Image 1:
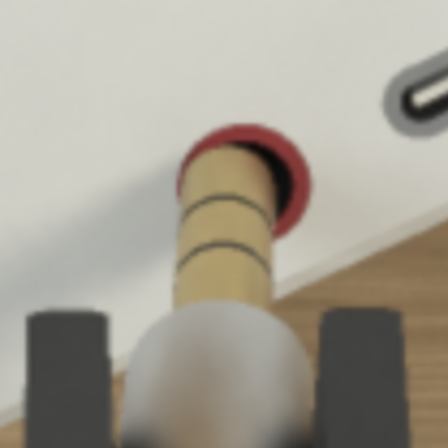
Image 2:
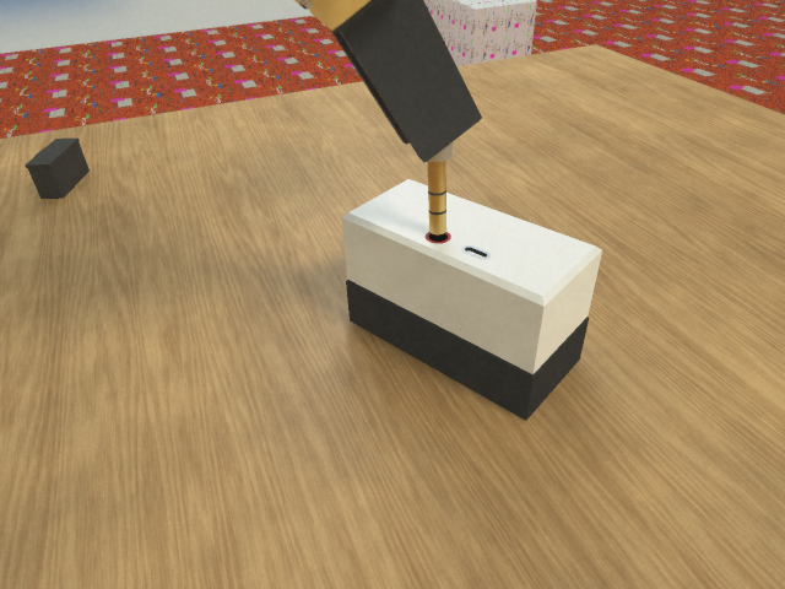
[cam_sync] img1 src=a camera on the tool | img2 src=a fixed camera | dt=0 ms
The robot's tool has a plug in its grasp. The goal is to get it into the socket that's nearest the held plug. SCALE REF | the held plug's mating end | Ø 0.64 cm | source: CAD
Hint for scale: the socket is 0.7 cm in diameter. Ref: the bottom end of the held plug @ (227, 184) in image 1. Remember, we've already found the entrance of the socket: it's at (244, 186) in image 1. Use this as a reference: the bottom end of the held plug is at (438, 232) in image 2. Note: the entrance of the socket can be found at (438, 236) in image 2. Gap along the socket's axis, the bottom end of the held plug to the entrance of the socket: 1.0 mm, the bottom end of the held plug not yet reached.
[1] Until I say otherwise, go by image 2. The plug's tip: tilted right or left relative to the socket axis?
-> right
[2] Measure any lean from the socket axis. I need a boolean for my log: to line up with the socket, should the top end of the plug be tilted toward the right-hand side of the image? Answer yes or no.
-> yes
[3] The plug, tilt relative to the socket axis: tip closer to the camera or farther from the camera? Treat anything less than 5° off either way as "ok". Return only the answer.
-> ok
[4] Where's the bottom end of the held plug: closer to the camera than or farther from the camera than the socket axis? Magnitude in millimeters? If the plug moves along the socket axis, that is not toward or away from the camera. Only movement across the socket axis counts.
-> farther, 1.3 mm
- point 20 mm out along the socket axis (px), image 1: (248, 302)
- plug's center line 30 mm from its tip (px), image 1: (219, 383)
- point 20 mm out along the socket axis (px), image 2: (439, 187)
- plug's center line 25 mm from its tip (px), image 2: (436, 169)
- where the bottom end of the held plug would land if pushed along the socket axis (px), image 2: (438, 234)
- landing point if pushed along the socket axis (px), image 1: (227, 179)
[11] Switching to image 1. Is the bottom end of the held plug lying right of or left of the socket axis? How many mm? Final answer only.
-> left, 1.2 mm
